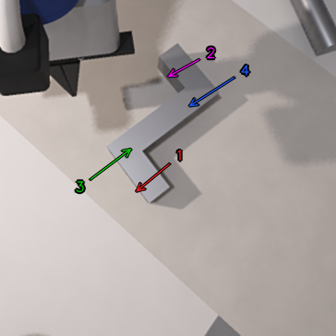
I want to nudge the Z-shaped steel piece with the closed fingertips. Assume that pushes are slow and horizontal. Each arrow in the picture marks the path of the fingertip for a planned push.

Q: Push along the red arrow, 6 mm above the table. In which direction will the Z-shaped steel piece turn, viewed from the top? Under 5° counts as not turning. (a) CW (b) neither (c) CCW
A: a
